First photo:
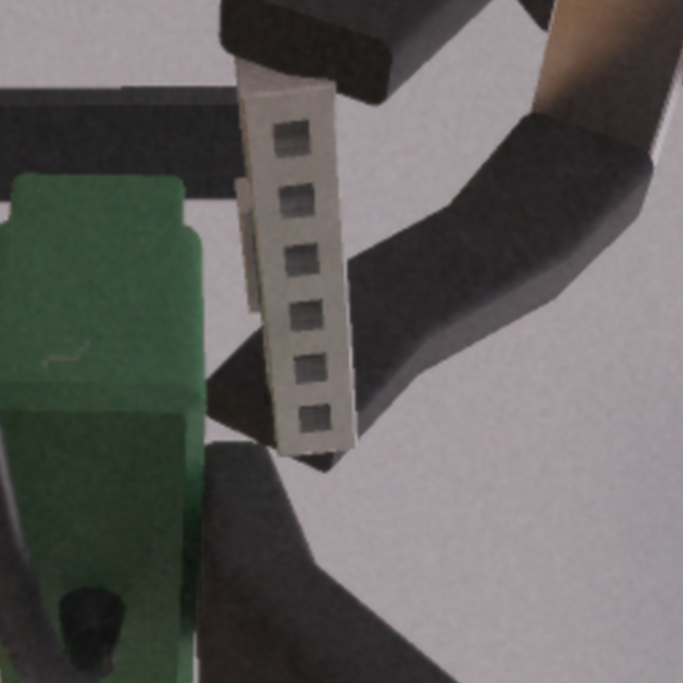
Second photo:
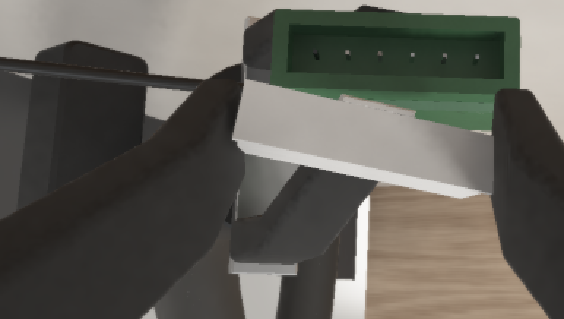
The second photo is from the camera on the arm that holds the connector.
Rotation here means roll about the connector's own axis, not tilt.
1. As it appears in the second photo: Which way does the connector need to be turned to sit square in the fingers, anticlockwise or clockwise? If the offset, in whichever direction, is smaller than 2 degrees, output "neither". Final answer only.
Anticlockwise
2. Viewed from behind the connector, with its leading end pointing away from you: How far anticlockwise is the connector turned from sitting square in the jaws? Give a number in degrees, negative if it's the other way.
-9
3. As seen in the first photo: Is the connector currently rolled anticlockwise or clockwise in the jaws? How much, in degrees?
Anticlockwise, 9 degrees
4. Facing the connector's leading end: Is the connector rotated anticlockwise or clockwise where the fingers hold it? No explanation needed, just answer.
Anticlockwise
